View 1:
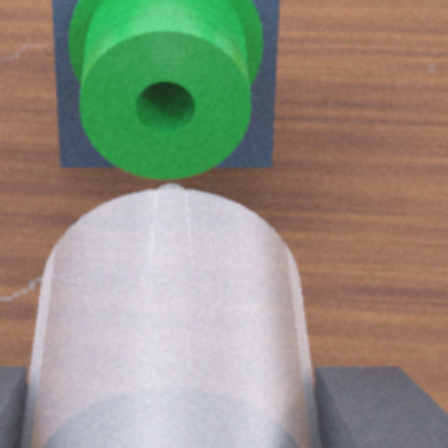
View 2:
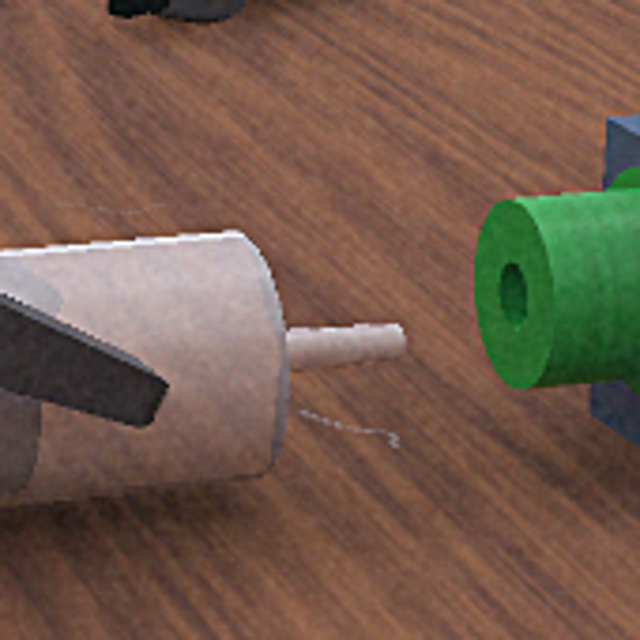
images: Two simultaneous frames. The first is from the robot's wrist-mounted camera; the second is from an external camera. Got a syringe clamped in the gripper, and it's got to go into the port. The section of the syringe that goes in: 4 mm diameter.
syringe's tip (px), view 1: (171, 197)
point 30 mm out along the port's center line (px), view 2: (212, 322)
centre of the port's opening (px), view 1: (165, 107)
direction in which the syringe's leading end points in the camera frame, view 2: [0.94, -0.11, 0.32]
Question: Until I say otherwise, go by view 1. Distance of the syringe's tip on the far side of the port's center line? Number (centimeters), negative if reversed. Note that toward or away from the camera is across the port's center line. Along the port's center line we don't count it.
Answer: 0.33
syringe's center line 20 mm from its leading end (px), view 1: (171, 330)
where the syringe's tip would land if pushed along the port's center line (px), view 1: (171, 134)
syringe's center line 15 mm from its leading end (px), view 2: (246, 355)
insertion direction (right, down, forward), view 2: [0.94, -0.11, 0.32]
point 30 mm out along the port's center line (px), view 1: (163, 287)
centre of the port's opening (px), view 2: (513, 295)
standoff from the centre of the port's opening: 1.18 cm
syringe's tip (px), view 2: (398, 341)
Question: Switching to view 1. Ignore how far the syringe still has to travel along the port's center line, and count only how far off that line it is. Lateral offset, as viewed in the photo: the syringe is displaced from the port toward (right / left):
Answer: Right
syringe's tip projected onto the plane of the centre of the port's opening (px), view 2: (514, 330)
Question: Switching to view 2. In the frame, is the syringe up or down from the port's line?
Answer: It's down from the line in the frame.
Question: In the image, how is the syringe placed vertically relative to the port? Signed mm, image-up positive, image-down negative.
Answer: -3.3 mm
